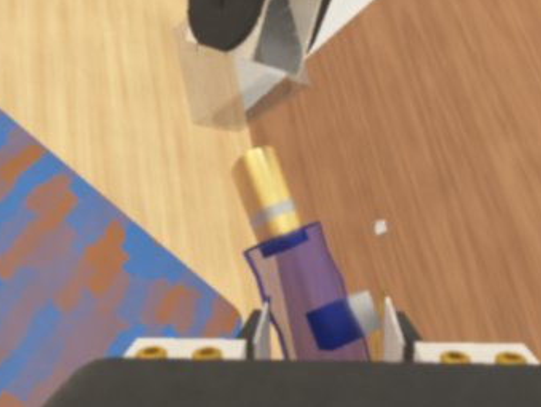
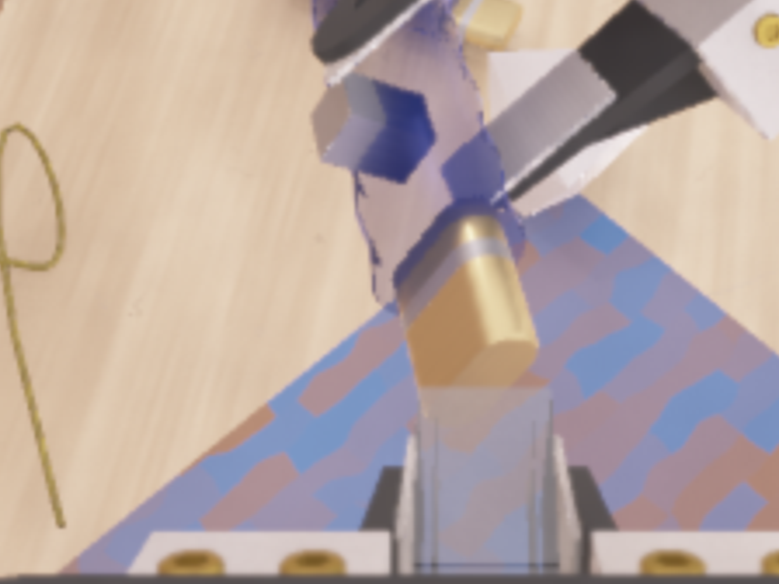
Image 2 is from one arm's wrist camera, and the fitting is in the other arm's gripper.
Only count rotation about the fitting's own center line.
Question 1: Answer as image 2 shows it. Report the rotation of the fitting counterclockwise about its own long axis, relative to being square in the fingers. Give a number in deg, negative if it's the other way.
+19.6
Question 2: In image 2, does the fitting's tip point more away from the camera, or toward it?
Toward
